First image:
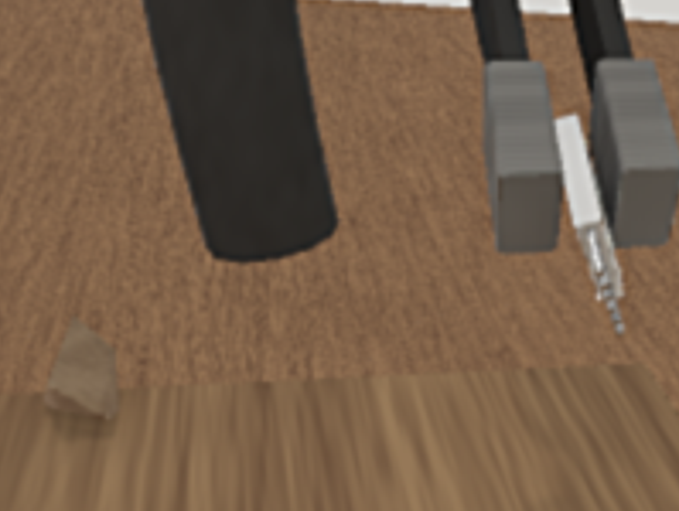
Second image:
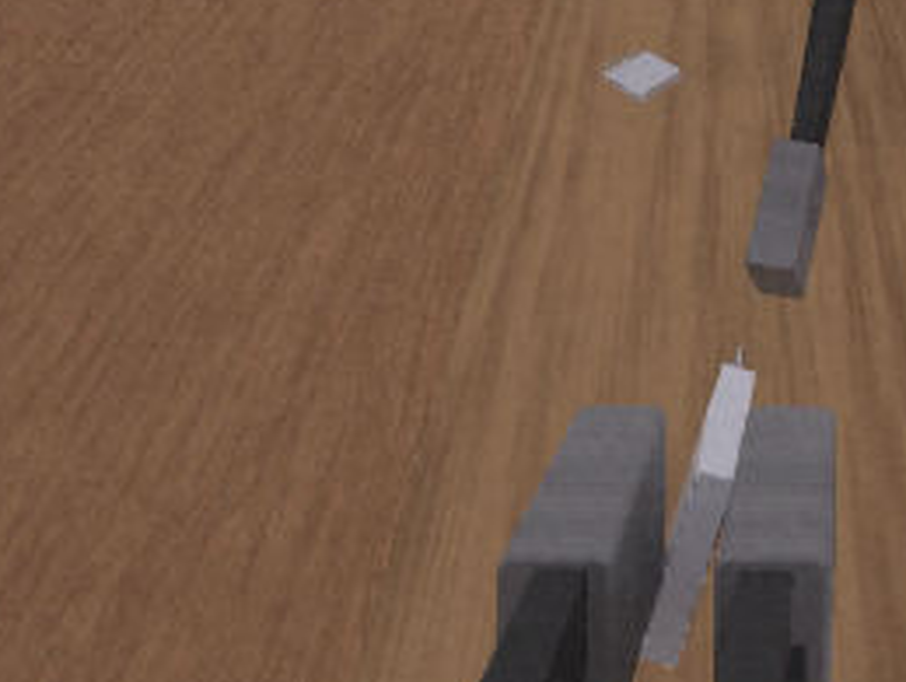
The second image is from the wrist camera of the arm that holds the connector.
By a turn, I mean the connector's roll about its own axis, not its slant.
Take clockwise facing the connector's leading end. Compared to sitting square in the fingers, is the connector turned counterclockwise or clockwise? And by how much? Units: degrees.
17° counterclockwise
